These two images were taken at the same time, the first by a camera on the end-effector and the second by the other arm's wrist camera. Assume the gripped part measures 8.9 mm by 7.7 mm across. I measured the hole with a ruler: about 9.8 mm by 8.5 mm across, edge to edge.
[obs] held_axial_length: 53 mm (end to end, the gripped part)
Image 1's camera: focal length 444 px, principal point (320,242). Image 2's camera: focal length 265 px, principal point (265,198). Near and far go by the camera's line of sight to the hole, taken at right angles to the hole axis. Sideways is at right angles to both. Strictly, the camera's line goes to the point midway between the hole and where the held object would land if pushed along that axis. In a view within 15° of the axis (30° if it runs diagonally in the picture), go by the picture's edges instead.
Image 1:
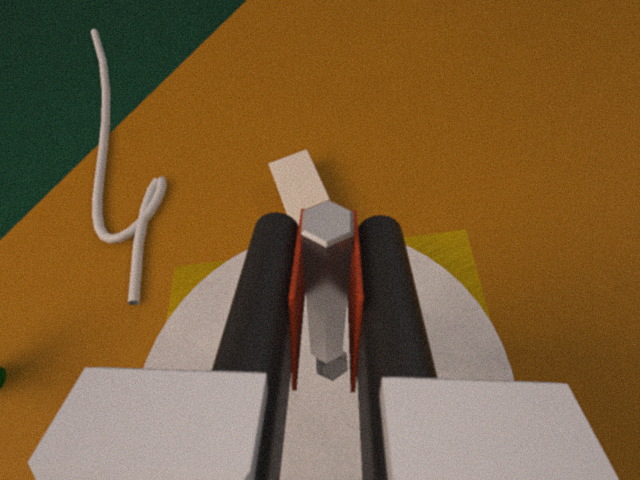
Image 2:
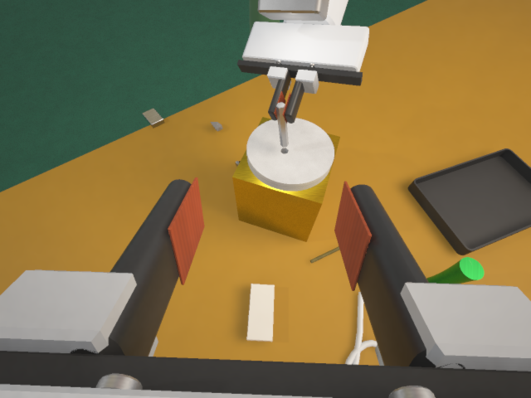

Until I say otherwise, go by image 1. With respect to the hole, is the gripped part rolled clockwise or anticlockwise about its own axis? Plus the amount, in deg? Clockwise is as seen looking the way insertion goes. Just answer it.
5 degrees clockwise
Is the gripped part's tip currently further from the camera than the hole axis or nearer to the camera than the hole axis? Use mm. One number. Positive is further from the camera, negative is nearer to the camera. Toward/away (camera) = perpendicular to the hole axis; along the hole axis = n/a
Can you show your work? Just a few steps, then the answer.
Image 1: tip at (326,346), hole at (331,362)
Image 2: tip at (284,144), hole at (284,150)
Let g be the gap along the axis, d the offset away from image 1's camera, and s the offset to the right in image 1
s ≈ 0.6 mm
In image 1 it looks 4.1 mm out along the axis: 0.33 g + 0.95 d - 0.01 s = 4.1
In image 2 it looks 6.4 mm out along the axis: 0.66 g - 0.74 d - 0.12 s = 6.4
Solving: g = 10.5 mm, d = 0.7 mm
Answer: 0.7
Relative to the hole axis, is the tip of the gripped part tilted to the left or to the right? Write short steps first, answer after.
Tip at (326,346)
50 mm back along its center line: (327,230)
If it were straight, that would be at (277,238)
The difference has a component of 48.7 px to the right
At about 6.46 px/mm, that's 48.7 / 6.46 = 7.5 mm
Its tail end leans asin(7.5 / 50) = 9° that way, so its tip points to the left
Answer: Left
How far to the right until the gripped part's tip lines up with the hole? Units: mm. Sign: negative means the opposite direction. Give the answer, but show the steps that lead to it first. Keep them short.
Tip at (326,346), hole at (331,362)
Gap along the axis ≈ 10.6 mm
Pushed straight in, it lands at (332,359)
Its miss has a component of 2.4 px to the right
Scale that way ≈ 3.75 px/mm
Offset = 2.4 / 3.75 = 0.6 mm
Answer: -0.6
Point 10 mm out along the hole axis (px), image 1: (325,350)
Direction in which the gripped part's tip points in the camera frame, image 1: [0.01, 0.55, 0.83]
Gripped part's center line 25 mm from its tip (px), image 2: (282,127)
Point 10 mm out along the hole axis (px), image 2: (285,144)
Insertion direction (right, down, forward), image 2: [-0.02, 0.51, 0.86]
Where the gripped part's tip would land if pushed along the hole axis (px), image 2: (283,151)
